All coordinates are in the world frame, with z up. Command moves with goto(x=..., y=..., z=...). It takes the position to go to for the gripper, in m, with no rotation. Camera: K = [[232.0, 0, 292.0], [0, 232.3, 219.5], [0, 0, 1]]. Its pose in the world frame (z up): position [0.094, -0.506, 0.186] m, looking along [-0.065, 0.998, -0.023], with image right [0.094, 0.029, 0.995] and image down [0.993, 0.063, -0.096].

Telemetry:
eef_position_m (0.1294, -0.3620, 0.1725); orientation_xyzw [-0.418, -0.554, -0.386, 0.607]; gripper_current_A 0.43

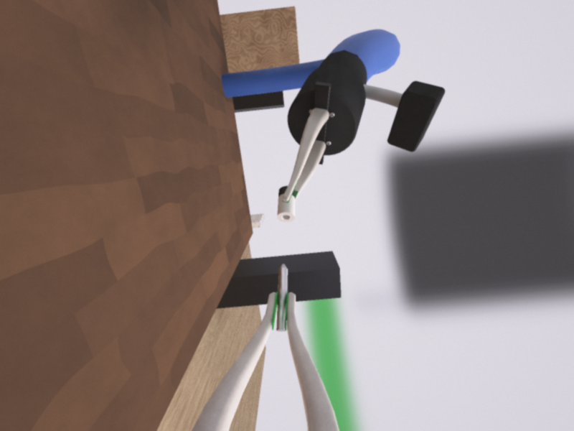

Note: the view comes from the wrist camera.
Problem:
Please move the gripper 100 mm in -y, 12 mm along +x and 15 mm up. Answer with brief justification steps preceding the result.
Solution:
Now at (0.1294, -0.3620, 0.1725)
Move by (0.0120, -0.1000, 0.0150)
x: 0.1294 + 0.0120 = 0.1414
y: -0.3620 - 0.1000 = -0.4620
z: 0.1725 + 0.0150 = 0.1875
=> goto(x=0.1414, y=-0.4620, z=0.1875)
